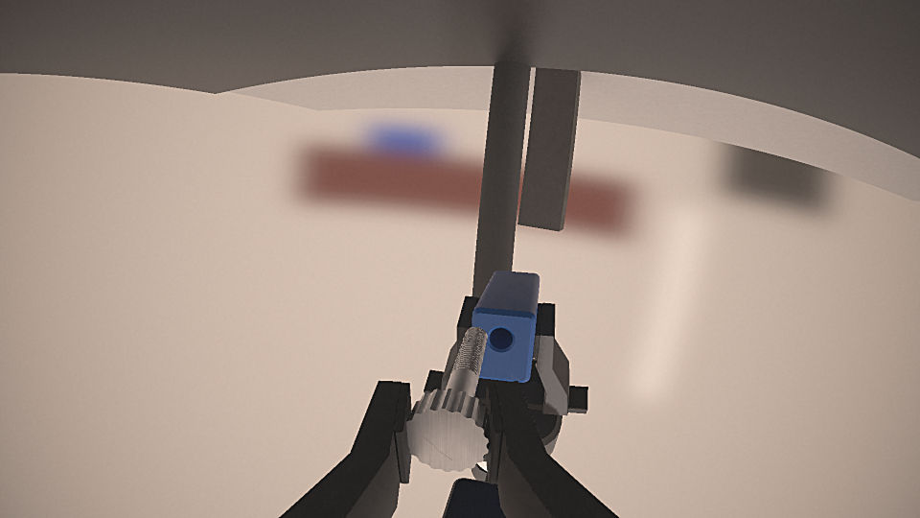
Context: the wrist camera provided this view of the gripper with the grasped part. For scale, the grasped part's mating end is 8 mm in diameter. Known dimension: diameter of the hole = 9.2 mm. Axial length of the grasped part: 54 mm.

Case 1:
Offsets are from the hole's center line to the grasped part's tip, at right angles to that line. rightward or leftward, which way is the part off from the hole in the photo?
leftward
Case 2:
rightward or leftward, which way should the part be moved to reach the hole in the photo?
rightward
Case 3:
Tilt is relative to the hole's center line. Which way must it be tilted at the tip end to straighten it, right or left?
right
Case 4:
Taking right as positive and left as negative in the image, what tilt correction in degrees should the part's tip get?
4°
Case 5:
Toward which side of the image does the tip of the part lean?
Left
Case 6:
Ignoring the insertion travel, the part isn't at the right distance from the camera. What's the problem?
It's too close to the camera.
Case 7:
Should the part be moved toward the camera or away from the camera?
away from the camera
